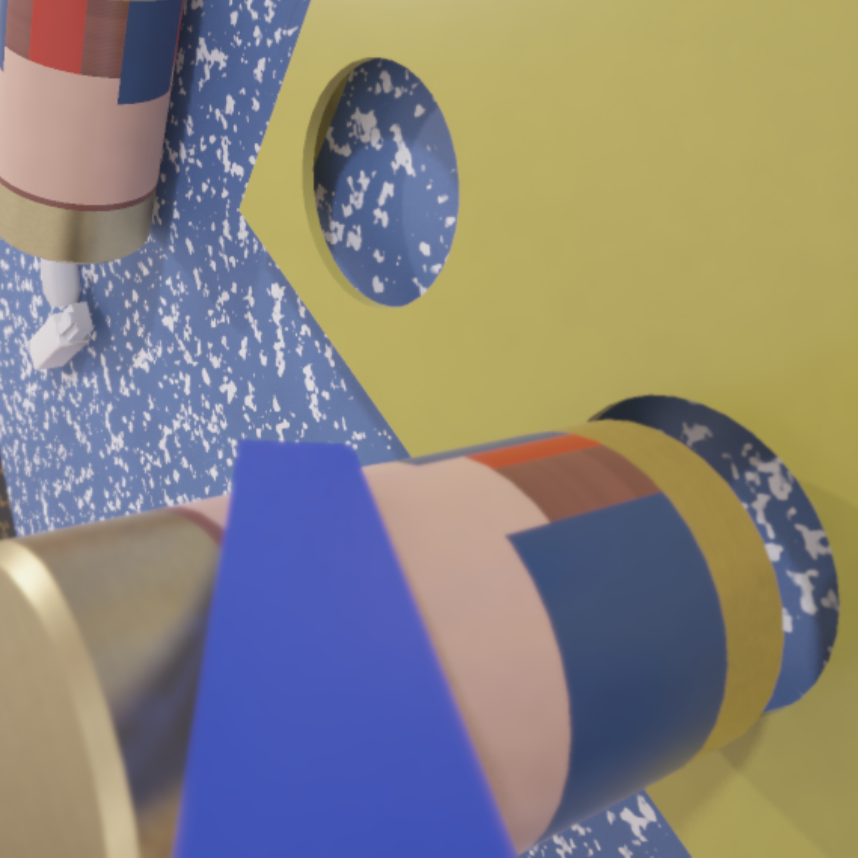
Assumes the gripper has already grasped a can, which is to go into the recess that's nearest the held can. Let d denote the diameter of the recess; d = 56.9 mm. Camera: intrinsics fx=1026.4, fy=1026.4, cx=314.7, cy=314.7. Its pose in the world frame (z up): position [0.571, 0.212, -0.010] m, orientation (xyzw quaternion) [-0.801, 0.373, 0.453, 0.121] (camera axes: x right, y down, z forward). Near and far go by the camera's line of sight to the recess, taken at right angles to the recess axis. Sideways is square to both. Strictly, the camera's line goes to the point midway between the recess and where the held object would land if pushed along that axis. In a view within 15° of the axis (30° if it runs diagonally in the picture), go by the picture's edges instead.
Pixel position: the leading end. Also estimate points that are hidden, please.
(636, 581)
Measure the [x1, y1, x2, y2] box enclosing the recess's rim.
[553, 395, 839, 719]
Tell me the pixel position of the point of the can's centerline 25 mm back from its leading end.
(530, 617)
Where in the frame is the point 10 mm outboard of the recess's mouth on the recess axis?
(641, 571)
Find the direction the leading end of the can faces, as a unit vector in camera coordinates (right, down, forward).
[0.82, -0.08, 0.57]
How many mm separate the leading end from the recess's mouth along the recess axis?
13 mm
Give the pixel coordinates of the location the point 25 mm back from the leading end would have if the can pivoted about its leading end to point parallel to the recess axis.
(531, 628)
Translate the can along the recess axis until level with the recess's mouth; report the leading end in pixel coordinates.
(684, 559)
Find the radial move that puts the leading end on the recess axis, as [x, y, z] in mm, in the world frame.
[-0.5, 1.3, 0.0]
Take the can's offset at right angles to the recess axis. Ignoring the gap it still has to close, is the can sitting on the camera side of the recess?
Yes
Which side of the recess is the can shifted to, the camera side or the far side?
The camera side, 1 mm.
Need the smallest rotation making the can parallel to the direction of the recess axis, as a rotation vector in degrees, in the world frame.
[3, -3, 0]
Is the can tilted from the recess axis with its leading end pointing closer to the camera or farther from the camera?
farther
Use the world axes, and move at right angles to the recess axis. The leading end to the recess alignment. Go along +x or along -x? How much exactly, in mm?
1 mm -x
